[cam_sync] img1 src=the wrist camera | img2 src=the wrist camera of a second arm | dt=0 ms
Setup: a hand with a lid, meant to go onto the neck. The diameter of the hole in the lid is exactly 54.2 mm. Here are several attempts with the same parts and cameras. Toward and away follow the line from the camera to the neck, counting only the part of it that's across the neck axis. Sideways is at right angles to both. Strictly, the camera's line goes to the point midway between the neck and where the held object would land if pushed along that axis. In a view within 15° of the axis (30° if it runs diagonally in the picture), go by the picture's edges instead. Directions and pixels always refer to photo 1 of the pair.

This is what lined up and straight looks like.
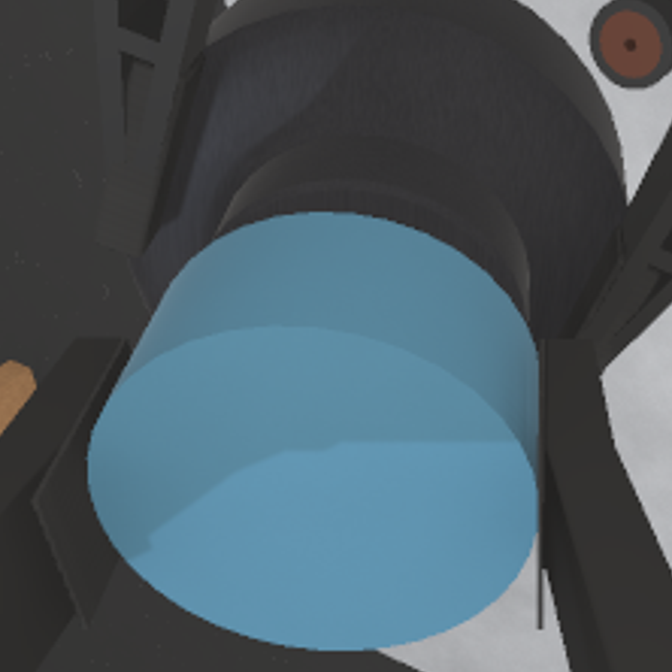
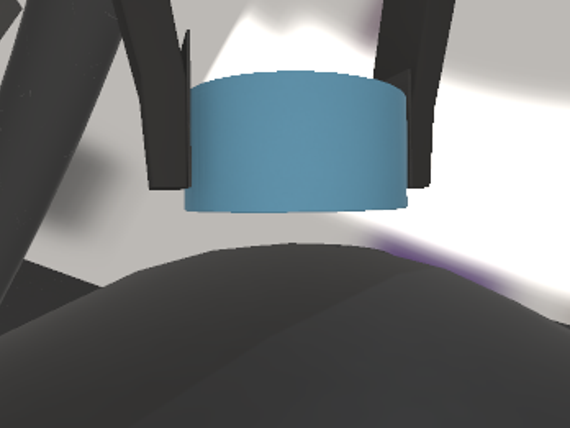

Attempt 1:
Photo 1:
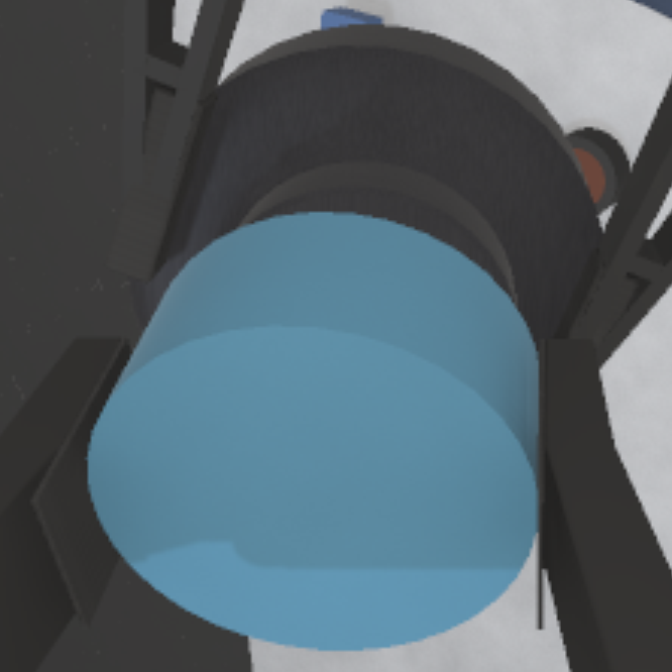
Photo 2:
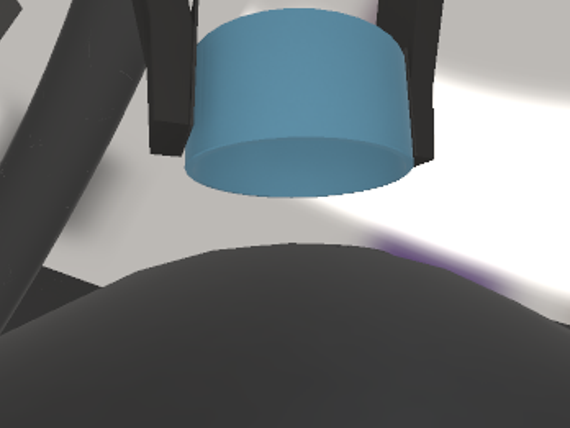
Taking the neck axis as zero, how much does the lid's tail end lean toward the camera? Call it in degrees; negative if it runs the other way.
-12

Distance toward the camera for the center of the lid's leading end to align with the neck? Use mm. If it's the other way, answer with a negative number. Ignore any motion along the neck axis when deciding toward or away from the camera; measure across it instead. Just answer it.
-3

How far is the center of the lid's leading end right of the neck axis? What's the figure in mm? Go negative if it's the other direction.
-1

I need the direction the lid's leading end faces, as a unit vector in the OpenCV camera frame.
[-0.01, -0.60, 0.80]

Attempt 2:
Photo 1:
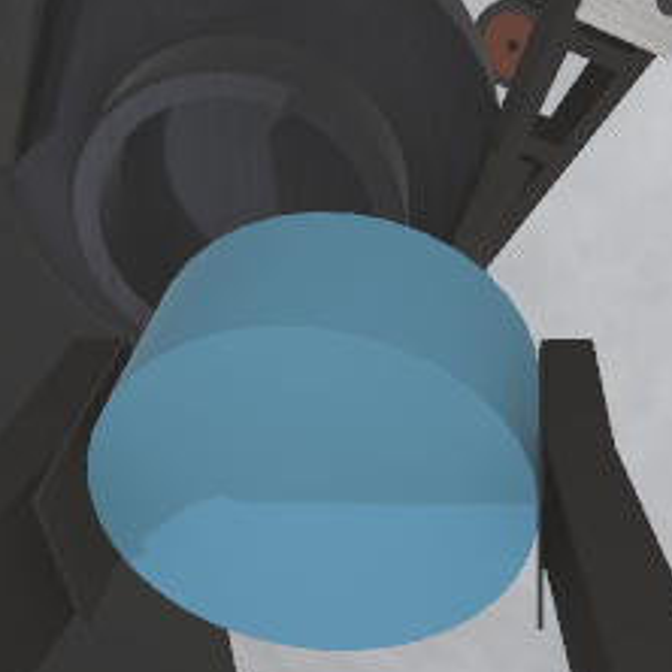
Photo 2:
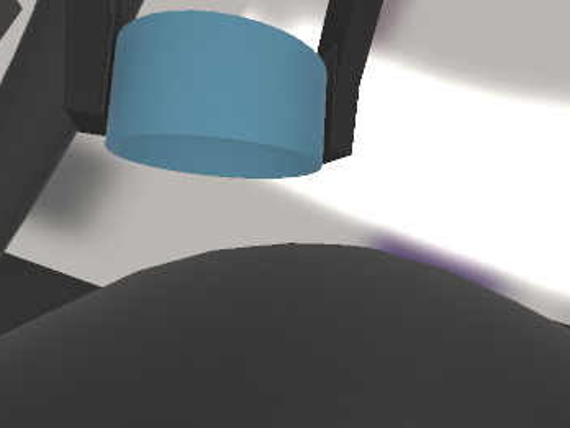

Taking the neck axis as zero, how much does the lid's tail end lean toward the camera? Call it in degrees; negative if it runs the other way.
-5

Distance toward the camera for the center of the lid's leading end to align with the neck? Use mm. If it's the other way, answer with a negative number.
8

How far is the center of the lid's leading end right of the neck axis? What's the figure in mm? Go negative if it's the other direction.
21

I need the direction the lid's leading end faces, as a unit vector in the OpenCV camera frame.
[-0.01, -0.60, 0.80]

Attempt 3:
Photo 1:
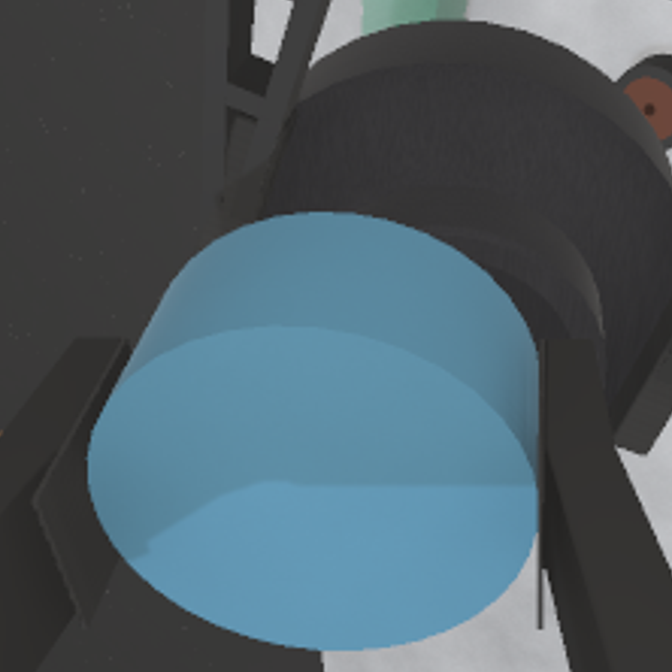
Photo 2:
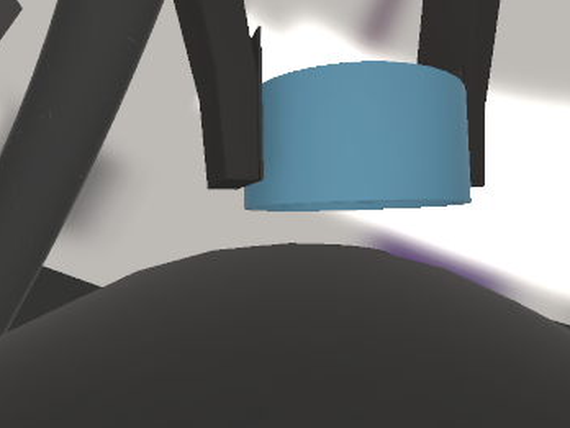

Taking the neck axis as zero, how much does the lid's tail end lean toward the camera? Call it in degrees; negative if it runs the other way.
-4

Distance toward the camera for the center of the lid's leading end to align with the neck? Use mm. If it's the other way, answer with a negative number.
-4

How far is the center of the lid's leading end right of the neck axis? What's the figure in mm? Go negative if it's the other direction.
-15

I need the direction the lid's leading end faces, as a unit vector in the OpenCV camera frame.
[-0.01, -0.60, 0.80]

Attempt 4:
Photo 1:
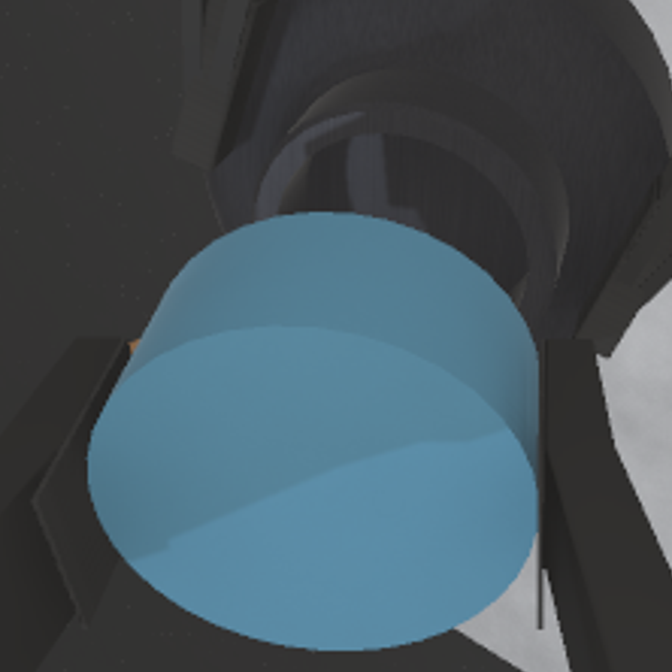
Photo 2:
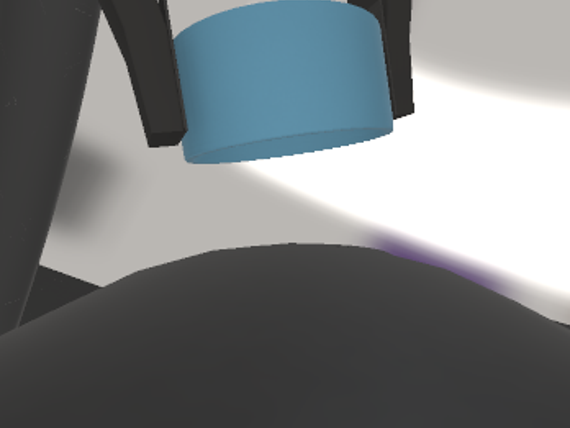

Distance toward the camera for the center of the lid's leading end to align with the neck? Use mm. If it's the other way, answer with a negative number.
5

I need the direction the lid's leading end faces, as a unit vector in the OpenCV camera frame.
[-0.01, -0.60, 0.80]

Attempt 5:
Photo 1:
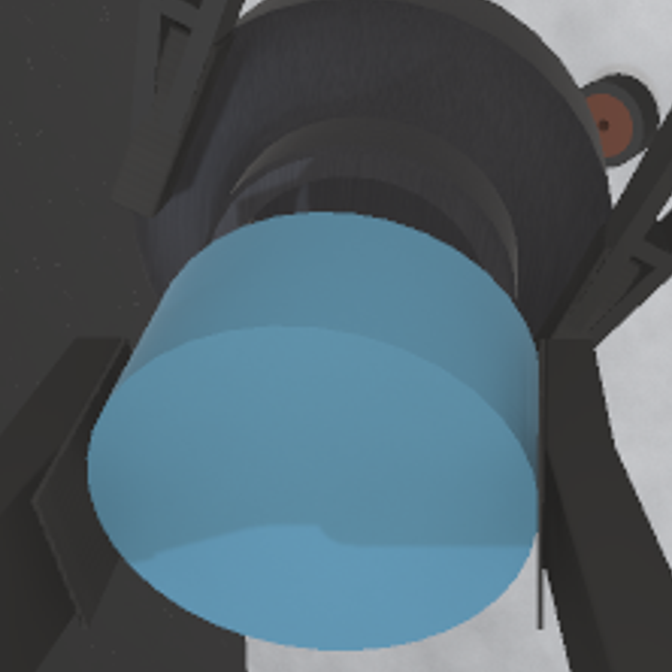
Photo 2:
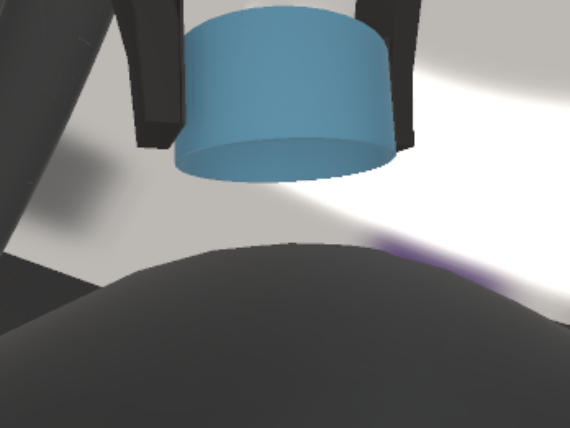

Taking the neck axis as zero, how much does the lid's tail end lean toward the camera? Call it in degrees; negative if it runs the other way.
-6

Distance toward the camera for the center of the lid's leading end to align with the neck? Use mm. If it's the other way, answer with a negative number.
1

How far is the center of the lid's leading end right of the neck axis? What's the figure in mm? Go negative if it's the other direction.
2

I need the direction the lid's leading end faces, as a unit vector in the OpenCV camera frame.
[-0.01, -0.60, 0.80]
